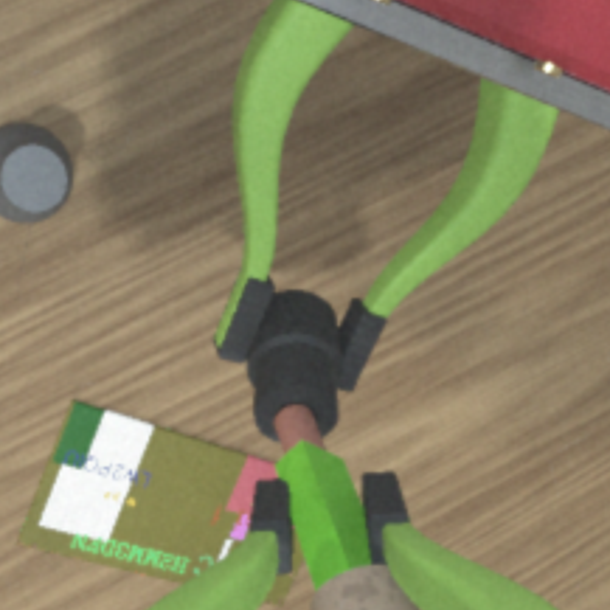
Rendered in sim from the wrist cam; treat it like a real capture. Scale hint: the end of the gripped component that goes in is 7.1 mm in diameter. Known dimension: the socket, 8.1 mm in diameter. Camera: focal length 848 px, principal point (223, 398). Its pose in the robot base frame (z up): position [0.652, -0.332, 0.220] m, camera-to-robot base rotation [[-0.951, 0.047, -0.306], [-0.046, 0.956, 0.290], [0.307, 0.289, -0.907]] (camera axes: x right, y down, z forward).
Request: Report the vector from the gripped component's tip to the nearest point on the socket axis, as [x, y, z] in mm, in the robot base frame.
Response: [-2.4, 5.9, -2.5]
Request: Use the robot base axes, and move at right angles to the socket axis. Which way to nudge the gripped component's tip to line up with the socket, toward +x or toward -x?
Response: -x
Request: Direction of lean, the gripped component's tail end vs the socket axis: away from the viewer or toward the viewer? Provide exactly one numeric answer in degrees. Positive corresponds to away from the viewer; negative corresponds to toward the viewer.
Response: -0.8
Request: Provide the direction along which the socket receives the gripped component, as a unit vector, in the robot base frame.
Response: [-0.28, -0.46, -0.84]
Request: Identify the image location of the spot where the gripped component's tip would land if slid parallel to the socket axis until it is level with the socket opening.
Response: (291, 391)
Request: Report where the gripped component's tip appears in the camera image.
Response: (292, 418)
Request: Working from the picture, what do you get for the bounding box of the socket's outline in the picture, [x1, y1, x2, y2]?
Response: [275, 401, 317, 430]
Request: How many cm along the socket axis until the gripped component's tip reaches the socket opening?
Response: 0.72 cm
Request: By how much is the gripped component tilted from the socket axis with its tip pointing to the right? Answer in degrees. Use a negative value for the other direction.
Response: -12.9
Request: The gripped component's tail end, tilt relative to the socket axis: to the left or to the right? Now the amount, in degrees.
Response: Right, 12.9 degrees
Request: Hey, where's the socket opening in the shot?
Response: (296, 416)
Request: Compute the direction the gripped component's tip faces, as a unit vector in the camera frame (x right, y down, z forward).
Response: [-0.19, -0.66, 0.72]
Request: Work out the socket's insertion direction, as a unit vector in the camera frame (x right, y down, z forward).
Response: [0.03, -0.70, 0.71]
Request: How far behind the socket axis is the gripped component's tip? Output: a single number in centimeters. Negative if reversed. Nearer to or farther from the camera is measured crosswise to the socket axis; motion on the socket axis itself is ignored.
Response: -0.68
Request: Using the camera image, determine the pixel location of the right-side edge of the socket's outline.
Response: (317, 415)
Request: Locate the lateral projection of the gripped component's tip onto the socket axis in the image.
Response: (297, 443)
